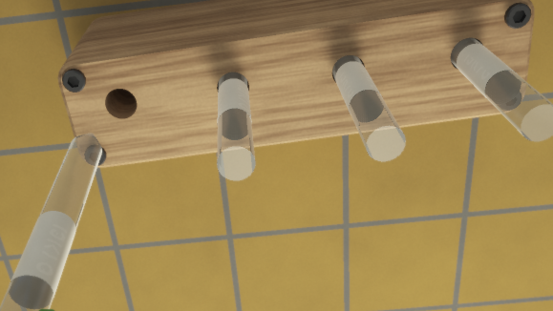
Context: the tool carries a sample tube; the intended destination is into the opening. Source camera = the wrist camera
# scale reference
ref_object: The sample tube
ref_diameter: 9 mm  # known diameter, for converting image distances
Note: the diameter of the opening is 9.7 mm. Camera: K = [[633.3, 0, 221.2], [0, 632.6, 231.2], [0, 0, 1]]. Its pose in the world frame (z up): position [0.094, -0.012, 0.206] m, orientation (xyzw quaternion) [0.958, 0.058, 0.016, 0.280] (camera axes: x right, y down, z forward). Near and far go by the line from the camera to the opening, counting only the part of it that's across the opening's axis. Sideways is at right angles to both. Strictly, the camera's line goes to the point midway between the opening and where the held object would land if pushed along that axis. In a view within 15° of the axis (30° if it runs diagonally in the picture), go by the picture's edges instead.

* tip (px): x=91, y=136
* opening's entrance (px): x=121, y=103
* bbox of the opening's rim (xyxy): [105, 88, 136, 118]
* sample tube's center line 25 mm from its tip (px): x=74, y=180
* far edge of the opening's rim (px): x=115, y=117

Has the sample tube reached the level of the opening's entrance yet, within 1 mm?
no
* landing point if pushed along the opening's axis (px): x=98, y=118
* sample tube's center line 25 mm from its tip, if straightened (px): x=74, y=176

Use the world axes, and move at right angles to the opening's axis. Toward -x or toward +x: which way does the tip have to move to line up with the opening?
+x

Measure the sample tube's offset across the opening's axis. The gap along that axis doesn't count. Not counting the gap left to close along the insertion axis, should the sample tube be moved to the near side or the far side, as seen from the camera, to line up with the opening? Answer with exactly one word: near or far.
near

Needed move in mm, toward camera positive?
7.4 mm

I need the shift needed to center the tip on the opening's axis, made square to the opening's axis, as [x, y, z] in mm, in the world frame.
[6.7, 5.6, 0.0]

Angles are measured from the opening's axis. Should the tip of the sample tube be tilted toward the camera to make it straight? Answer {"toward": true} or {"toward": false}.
{"toward": false}

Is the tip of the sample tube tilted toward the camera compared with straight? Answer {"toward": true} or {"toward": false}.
{"toward": true}

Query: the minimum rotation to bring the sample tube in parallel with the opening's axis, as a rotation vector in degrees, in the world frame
[-3, 0, 0]

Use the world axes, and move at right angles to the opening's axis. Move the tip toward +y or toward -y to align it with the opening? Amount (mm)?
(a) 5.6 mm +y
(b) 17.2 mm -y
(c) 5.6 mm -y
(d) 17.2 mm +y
a
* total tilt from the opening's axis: 3°
